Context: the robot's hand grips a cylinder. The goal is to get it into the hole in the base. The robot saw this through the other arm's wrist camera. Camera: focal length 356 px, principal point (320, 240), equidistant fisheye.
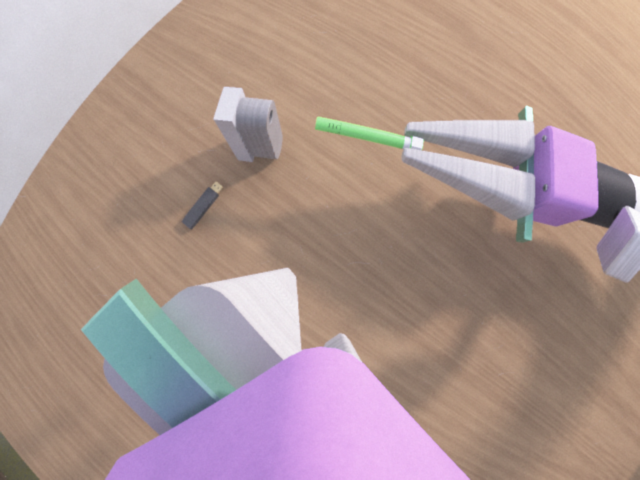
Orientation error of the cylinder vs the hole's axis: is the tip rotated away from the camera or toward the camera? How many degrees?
Toward, 1°

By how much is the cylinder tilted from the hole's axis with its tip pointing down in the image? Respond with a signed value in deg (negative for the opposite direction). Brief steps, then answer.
Tip at (316, 123)
50 mm back along its center line: (394, 140)
If it were straight, that would be at (394, 137)
The difference has a component of 3.5 px down in the image
At about 1.56 px/mm, that's 3.5 / 1.56 = 2.2 mm
Its tail end leans asin(2.2 / 50) = 3° that way, so its tip points up in the image
Answer: -3

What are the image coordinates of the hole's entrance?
(271, 117)

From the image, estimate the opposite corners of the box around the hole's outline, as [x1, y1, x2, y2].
[269, 110, 272, 124]

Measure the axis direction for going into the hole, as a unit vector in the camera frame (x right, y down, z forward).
[-0.98, -0.17, 0.03]

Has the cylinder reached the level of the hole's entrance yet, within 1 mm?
No

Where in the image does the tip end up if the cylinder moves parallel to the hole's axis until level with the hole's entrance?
(269, 117)

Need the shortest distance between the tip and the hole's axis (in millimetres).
3.0 mm
